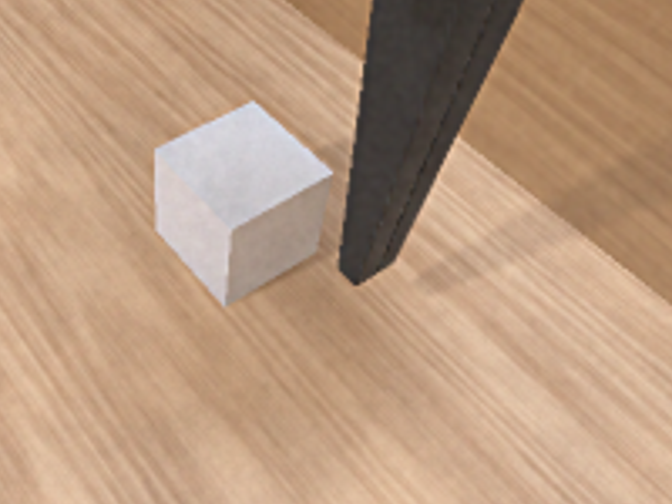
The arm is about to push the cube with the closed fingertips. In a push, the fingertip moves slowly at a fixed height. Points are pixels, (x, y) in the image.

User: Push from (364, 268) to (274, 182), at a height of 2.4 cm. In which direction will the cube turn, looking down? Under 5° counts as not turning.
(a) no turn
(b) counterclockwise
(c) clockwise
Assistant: b
